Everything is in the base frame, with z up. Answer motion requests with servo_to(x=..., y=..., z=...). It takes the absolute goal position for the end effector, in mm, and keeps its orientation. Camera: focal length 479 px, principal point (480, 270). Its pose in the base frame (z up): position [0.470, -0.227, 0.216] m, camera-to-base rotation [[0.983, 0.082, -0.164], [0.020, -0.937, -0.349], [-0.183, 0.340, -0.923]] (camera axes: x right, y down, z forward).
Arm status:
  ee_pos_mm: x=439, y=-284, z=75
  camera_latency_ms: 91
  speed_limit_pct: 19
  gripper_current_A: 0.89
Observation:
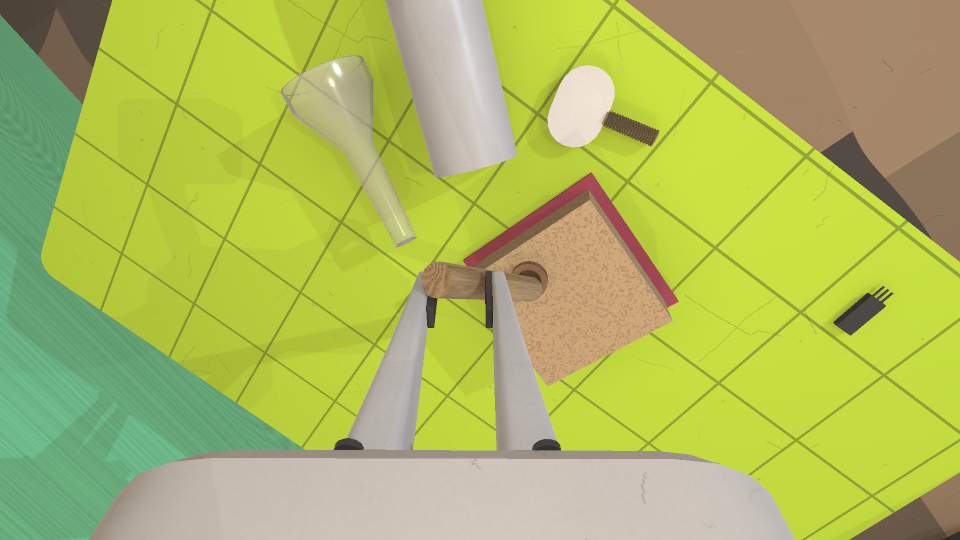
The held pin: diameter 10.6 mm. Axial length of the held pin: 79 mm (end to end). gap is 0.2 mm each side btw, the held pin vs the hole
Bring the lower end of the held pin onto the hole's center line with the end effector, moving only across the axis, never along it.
servo_to(x=437, y=-285, z=75)
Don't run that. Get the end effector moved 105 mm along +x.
servo_to(x=544, y=-284, z=75)
